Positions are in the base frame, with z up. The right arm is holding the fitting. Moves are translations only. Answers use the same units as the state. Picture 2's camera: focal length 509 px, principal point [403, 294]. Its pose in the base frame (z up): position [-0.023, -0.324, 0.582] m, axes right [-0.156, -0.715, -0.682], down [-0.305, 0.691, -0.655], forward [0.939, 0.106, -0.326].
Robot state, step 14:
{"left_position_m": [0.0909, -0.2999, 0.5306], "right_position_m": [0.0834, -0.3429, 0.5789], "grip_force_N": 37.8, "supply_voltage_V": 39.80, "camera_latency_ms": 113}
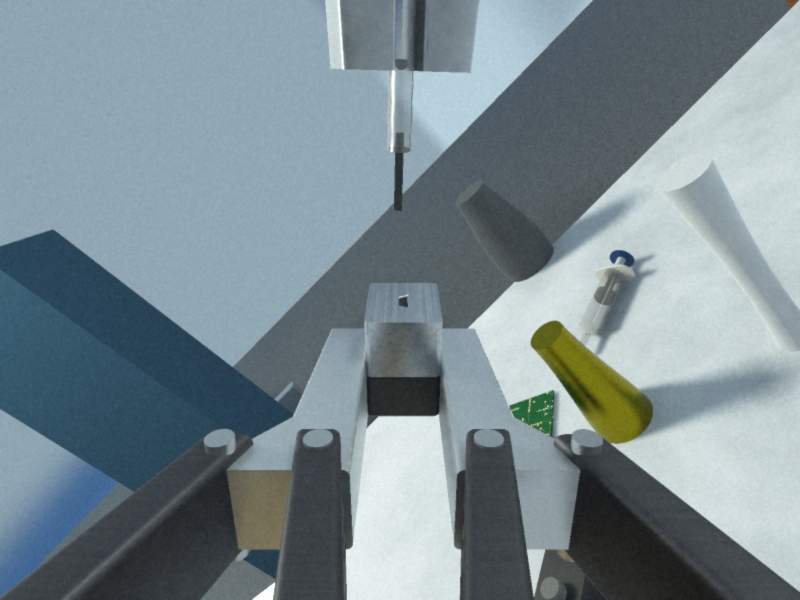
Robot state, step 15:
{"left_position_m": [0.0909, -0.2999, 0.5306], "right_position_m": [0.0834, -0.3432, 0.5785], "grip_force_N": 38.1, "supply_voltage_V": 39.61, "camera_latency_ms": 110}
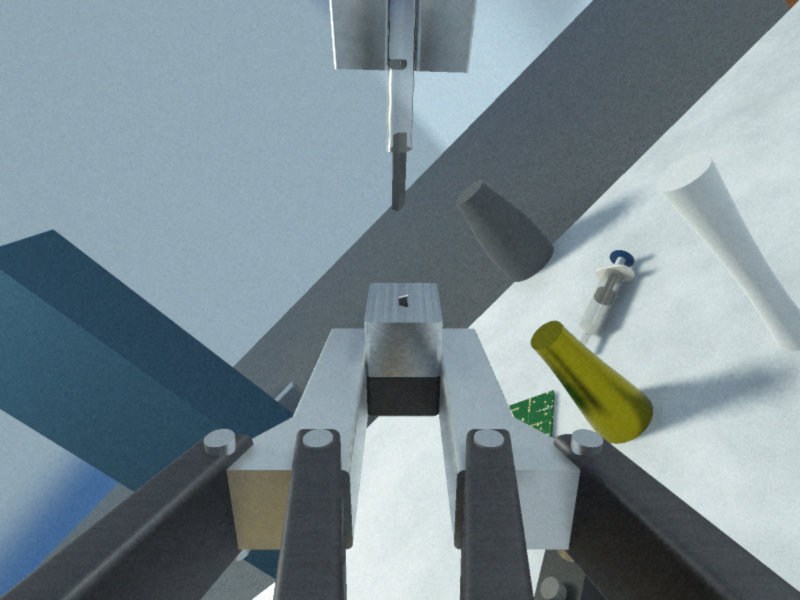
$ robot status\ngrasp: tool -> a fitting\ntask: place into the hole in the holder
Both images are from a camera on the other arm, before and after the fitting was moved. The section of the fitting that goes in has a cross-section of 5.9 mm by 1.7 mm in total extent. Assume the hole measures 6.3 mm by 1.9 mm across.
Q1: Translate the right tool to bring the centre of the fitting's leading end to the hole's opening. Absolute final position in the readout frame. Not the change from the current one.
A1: [0.0816, -0.3298, 0.5632]
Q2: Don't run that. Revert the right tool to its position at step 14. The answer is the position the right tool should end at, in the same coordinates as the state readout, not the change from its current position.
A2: [0.0834, -0.3429, 0.5789]
